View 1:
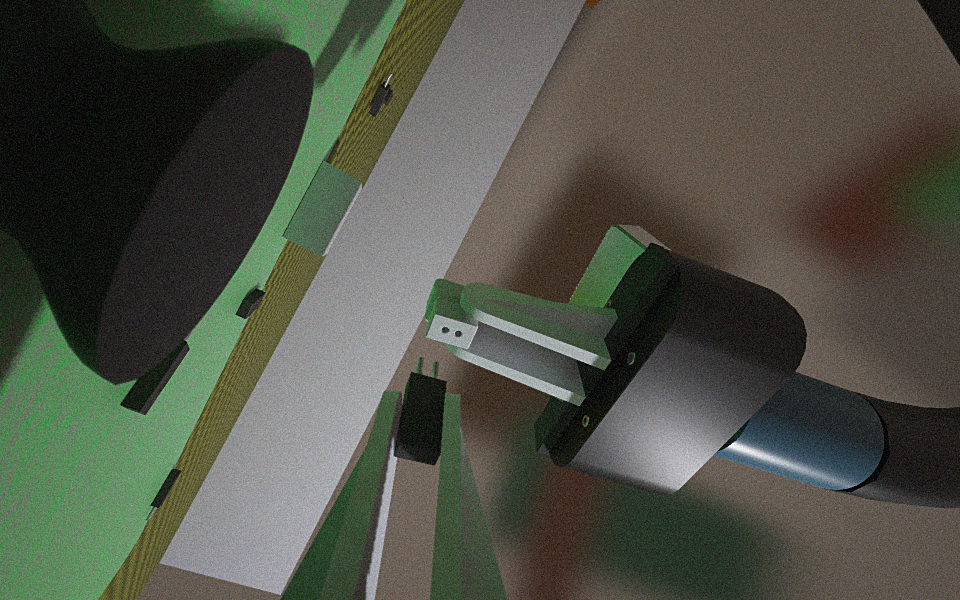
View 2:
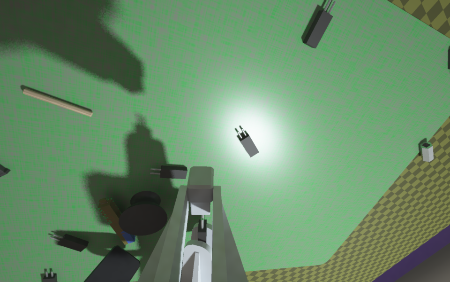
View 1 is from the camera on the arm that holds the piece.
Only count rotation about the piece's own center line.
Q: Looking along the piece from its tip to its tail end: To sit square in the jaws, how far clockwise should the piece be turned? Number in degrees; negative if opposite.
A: 15
